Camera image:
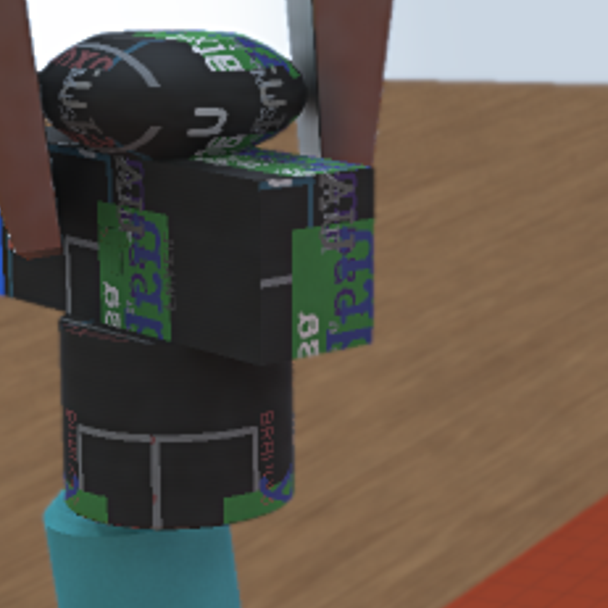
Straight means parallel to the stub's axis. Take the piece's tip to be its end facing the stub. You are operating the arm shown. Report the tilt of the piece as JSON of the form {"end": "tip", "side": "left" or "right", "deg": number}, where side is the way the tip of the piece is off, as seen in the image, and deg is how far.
{"end": "tip", "side": "left", "deg": 6.6}
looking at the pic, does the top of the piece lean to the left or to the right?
right
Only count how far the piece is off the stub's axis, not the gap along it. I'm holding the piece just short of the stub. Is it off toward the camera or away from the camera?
It's off toward the camera.
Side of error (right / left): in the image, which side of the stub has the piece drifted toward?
Right
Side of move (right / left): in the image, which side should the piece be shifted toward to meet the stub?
Left
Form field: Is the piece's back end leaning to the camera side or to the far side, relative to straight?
The back end leans 2.5° to the far side.
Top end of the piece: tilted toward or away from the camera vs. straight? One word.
away
